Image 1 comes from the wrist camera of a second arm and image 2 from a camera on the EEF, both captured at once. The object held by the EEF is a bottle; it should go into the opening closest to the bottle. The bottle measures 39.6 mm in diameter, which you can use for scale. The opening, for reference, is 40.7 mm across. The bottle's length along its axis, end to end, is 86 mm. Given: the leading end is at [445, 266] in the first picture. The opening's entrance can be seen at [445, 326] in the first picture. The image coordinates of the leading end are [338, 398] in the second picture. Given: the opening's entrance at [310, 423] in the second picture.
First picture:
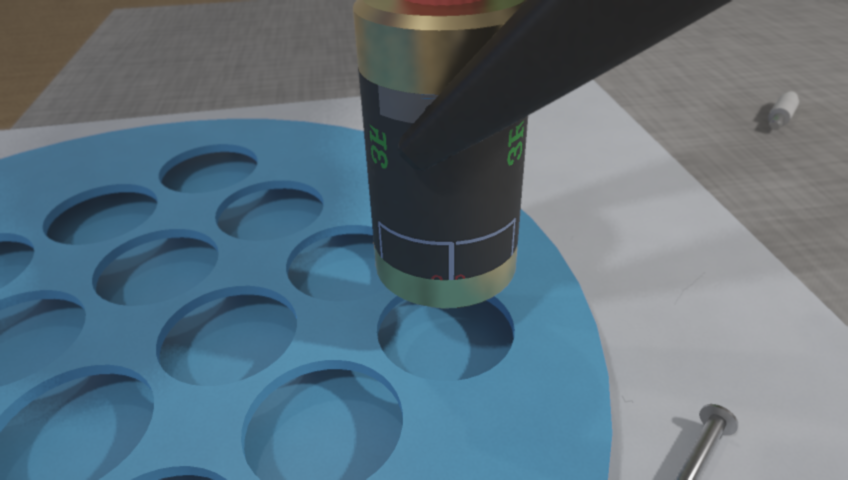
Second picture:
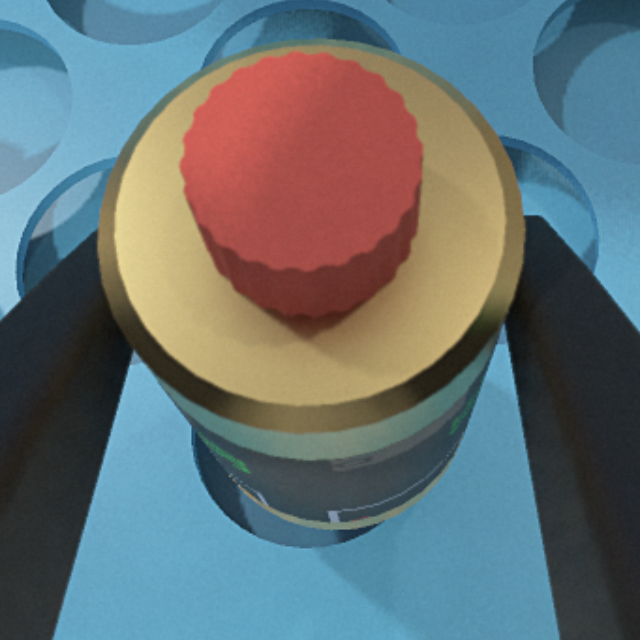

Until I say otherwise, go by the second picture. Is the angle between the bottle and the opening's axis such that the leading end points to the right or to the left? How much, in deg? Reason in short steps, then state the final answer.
Leading end at [338, 398]
50 mm back along its center line: [322, 296]
If it were straight, that would be at [308, 298]
The difference has a component of 14.7 px to the right
At about 8.96 px/mm, that's 14.7 / 8.96 = 1.6 mm
Its upper end leans asin(1.6 / 50) = 2° that way, so its leading end points to the left
Answer: 2 degrees left
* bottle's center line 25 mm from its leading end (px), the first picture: [445, 190]
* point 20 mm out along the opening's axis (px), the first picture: [445, 275]
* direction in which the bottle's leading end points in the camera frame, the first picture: [0.02, 0.81, 0.58]
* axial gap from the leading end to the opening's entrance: 18.3 mm
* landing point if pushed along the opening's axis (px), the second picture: [345, 423]
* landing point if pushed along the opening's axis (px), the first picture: [445, 312]
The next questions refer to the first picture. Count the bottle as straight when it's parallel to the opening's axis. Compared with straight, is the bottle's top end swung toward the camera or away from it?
The top end is swung away from the camera.
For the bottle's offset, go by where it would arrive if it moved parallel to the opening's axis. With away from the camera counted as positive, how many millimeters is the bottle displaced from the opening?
5.9 mm
